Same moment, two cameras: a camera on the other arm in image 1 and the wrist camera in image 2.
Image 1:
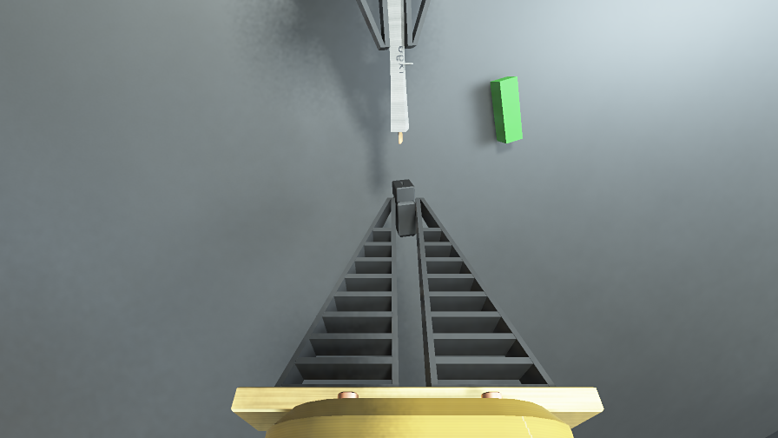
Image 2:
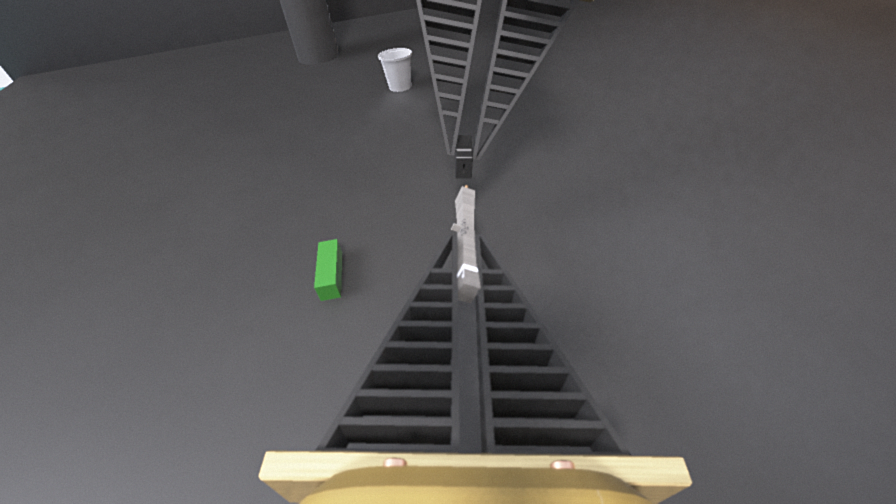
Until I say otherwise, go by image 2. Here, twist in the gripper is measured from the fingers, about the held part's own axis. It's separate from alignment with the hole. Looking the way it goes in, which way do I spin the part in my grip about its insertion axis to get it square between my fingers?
Counterclockwise
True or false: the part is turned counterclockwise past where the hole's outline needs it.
False
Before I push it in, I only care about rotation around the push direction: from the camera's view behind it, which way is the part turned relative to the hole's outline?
Clockwise
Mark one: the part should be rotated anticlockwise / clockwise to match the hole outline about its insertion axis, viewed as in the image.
anticlockwise
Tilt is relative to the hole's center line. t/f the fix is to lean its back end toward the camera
false
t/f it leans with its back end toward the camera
true
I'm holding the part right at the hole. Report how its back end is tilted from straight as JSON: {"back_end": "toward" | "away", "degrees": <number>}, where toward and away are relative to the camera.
{"back_end": "toward", "degrees": 2}
